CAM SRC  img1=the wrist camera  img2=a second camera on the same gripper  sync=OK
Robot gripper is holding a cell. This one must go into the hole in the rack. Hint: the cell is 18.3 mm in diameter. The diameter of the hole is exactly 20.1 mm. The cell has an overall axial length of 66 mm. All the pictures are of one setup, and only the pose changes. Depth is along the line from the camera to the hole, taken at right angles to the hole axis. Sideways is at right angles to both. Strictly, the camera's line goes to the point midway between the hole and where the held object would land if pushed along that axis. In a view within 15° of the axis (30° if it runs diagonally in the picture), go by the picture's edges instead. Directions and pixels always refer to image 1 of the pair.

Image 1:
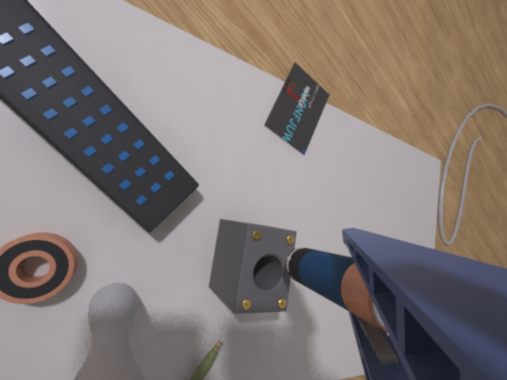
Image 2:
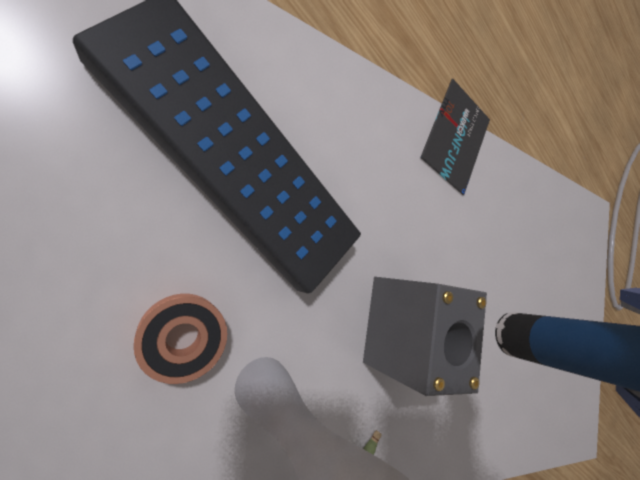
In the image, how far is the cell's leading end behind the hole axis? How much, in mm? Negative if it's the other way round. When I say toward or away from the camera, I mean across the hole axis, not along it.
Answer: 5
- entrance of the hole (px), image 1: (269, 272)

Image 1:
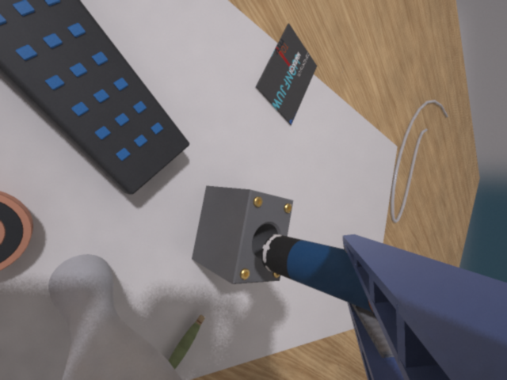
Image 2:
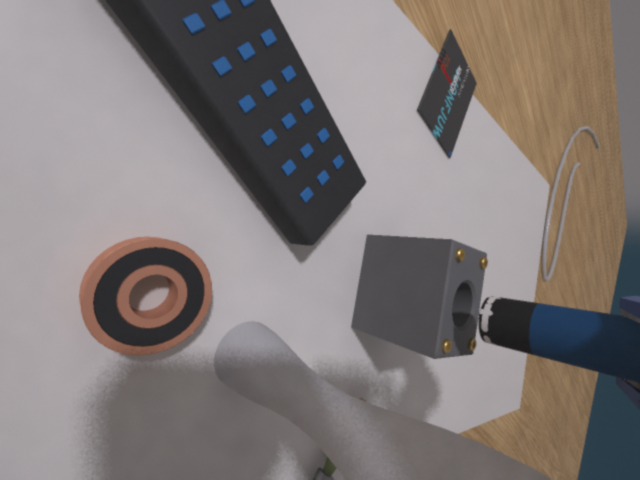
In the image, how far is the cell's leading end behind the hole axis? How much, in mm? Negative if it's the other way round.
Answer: -5
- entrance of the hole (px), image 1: (267, 241)

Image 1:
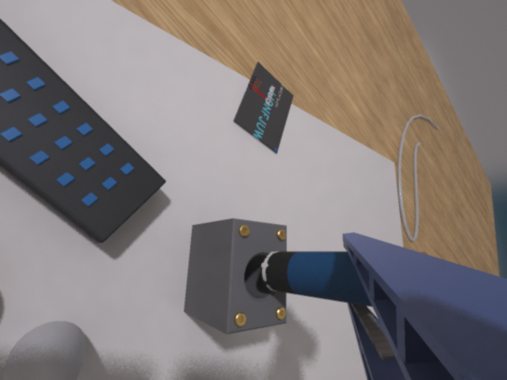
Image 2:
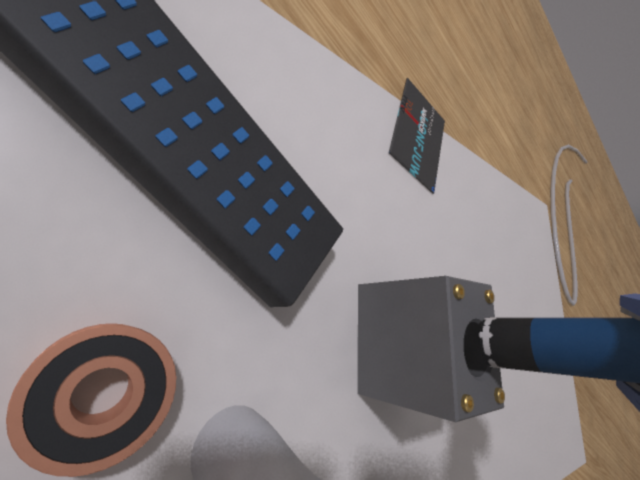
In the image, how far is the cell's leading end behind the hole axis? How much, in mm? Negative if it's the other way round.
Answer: 5
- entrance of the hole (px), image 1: (263, 276)

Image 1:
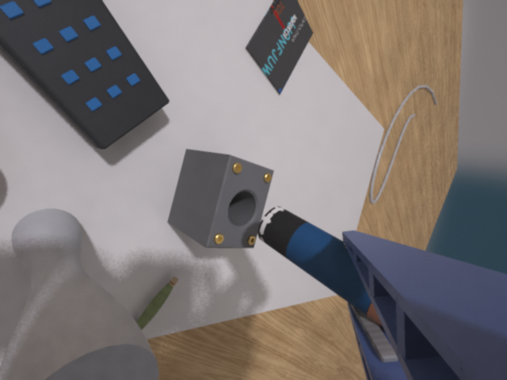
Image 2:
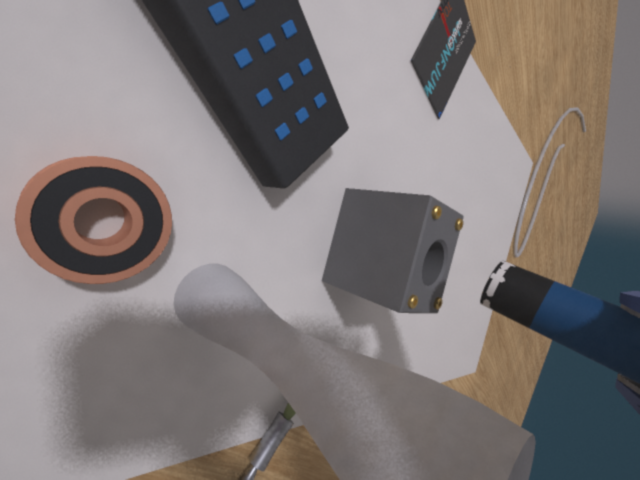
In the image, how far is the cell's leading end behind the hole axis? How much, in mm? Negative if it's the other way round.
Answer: -3
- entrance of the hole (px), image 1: (244, 209)

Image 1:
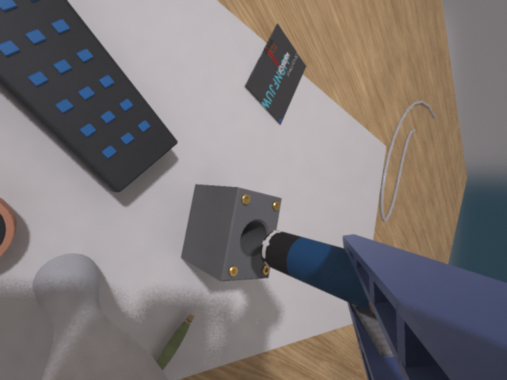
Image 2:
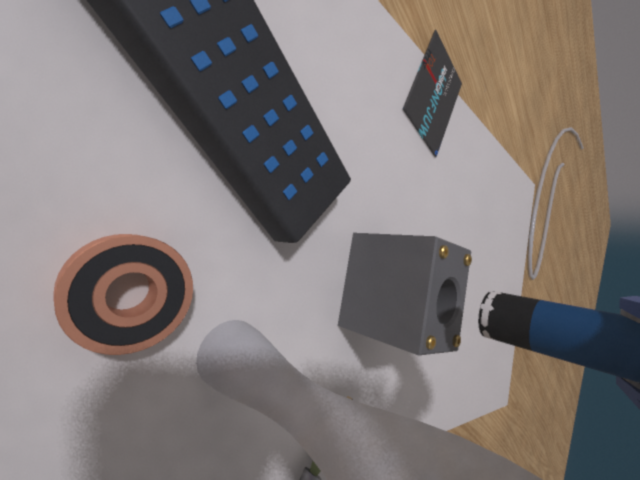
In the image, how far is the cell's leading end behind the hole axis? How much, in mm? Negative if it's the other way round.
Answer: -3
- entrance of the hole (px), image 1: (255, 239)

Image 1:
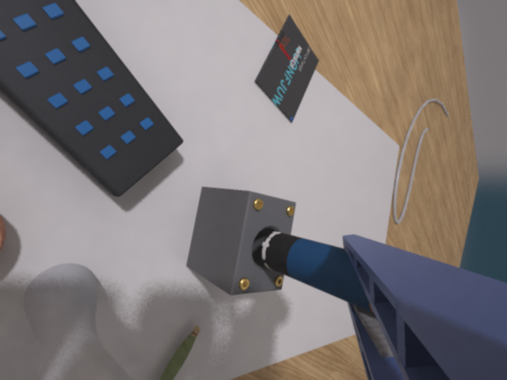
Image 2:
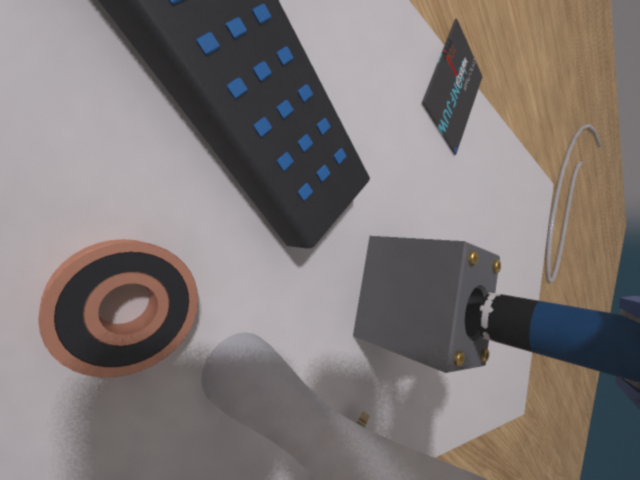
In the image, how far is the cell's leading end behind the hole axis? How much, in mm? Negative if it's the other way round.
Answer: 0
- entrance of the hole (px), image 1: (268, 247)
